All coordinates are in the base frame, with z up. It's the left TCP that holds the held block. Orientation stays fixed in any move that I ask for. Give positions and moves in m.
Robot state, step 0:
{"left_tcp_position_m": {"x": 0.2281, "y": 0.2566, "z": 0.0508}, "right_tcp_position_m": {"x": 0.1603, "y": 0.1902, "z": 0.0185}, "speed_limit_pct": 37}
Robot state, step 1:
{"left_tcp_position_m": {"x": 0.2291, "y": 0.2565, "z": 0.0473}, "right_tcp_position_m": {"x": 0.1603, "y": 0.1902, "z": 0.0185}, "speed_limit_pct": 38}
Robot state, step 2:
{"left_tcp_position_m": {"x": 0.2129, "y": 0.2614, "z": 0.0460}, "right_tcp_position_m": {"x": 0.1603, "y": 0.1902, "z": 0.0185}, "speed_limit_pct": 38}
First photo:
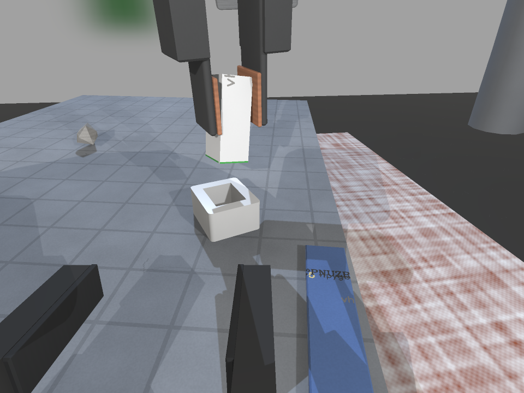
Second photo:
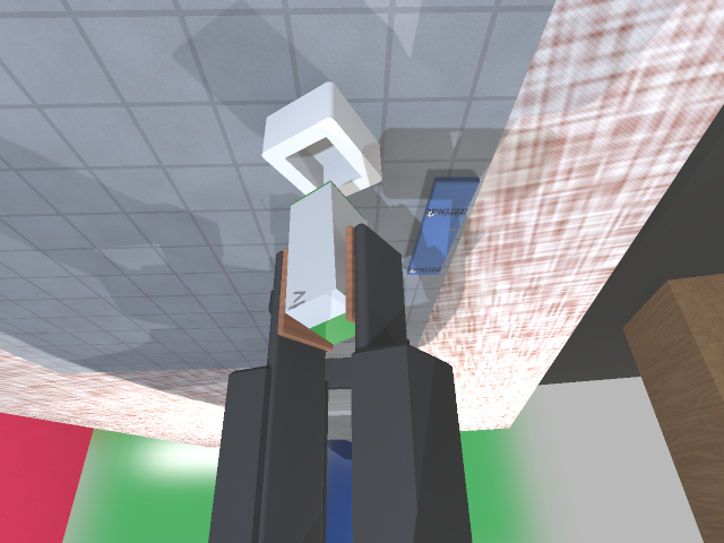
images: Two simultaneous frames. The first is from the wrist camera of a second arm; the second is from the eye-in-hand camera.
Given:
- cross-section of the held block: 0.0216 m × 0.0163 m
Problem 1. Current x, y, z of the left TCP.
{"x": 0.2129, "y": 0.2614, "z": 0.0460}

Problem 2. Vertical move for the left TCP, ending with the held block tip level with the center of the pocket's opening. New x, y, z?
{"x": 0.2129, "y": 0.2614, "z": 0.0245}
